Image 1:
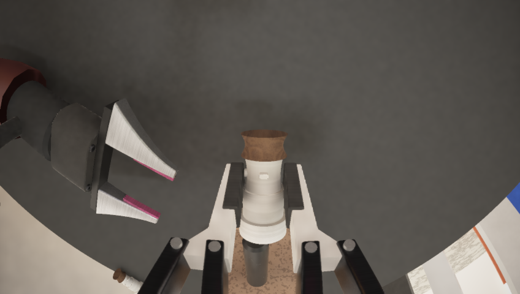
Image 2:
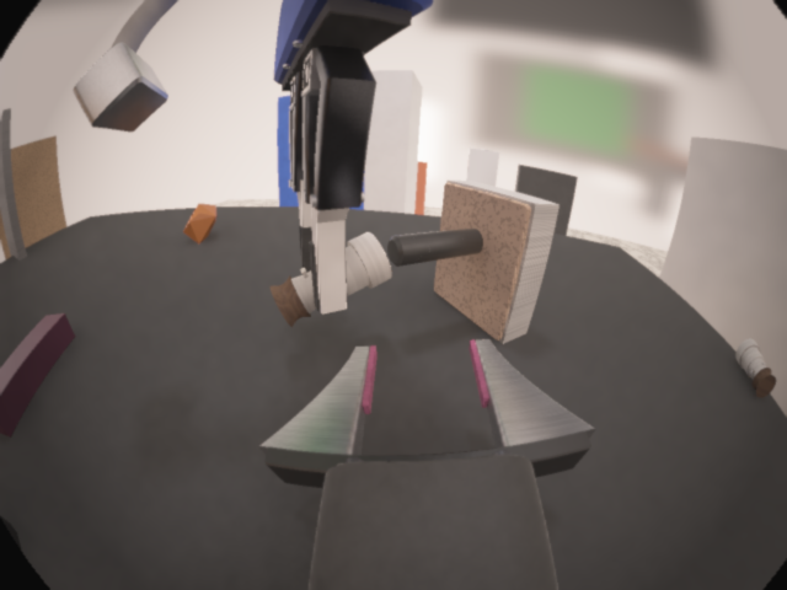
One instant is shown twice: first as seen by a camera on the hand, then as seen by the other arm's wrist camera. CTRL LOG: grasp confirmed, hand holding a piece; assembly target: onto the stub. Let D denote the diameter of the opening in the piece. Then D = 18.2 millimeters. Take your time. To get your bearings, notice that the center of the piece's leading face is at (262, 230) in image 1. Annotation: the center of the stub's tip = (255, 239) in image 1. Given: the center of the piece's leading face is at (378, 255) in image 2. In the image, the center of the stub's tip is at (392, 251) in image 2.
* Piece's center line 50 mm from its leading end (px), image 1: (264, 149)
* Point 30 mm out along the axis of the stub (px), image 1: (254, 207)
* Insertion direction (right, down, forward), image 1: [0.00, 0.85, 0.53]
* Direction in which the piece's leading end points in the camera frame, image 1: [-0.01, 0.98, 0.21]
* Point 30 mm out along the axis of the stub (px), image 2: (338, 259)
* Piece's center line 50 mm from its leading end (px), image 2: (295, 298)
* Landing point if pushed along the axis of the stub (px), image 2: (388, 253)
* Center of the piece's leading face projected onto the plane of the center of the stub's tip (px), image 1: (262, 236)
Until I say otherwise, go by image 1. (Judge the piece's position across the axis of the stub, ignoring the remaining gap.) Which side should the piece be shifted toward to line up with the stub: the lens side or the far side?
the lens side
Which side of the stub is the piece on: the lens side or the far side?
the far side
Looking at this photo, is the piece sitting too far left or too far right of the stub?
It's sitting too far right.
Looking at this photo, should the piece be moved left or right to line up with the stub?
It should be moved left.
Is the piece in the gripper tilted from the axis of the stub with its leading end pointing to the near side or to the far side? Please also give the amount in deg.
Near side, 20 deg
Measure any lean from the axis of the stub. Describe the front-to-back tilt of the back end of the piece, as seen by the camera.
Leaning away from the camera
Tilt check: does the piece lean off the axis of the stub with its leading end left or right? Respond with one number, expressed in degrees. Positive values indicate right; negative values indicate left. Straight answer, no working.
-1
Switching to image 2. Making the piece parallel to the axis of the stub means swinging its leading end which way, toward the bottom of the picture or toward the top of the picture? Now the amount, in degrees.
Down, 18 deg
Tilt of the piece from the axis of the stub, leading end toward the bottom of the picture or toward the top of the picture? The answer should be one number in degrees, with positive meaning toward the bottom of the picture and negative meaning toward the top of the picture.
-18
